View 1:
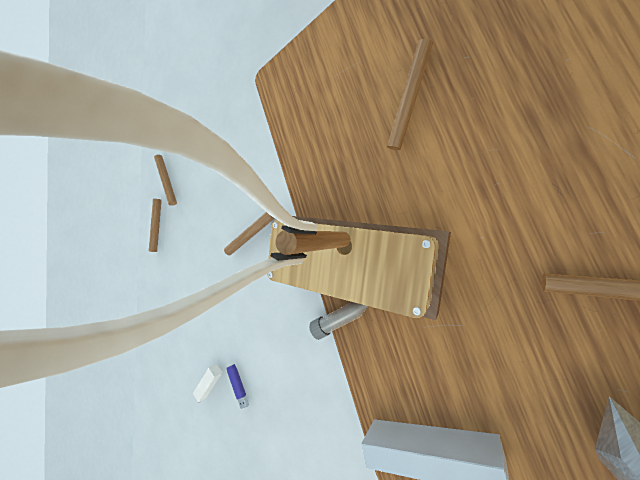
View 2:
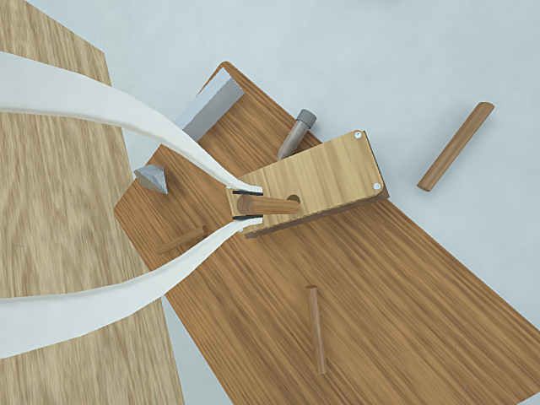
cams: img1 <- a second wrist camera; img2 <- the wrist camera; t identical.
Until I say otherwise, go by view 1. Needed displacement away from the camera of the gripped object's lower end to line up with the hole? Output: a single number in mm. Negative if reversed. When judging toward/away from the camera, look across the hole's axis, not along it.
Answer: 1
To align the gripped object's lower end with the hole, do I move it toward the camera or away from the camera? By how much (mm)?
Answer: Away, 1 mm
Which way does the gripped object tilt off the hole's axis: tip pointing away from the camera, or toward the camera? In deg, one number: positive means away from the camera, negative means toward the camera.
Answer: 5.2
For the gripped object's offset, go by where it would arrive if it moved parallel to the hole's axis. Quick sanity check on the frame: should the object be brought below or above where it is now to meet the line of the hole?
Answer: Below
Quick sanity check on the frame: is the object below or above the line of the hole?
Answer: Above
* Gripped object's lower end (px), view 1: (342, 239)
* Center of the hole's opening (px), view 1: (344, 246)
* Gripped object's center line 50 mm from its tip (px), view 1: (315, 240)
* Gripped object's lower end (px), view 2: (293, 207)
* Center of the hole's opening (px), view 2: (293, 201)
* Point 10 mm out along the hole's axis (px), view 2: (290, 200)
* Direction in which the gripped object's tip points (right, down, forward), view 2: [0.45, 0.03, 0.89]
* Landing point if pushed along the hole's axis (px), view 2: (294, 207)
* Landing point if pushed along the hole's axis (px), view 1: (345, 239)
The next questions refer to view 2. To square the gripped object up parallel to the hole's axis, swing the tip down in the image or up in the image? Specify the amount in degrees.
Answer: Down, 1.2°
